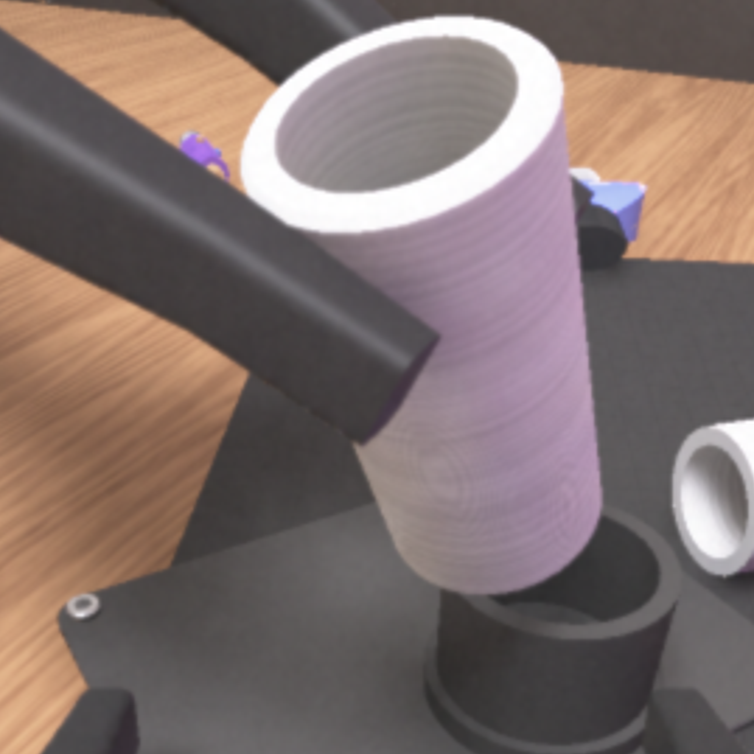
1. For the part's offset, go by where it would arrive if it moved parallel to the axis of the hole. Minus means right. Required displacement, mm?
-11.1 mm
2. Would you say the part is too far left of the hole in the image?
Yes
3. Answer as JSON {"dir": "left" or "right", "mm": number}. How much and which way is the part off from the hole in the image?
{"dir": "left", "mm": 11.1}
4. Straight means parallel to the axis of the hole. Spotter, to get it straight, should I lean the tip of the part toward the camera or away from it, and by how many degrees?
Toward the camera, 21°
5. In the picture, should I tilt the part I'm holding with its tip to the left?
Yes
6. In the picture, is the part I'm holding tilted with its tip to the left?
No
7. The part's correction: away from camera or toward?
Away from the camera.
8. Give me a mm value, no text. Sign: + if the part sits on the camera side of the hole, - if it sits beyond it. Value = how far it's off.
10.7
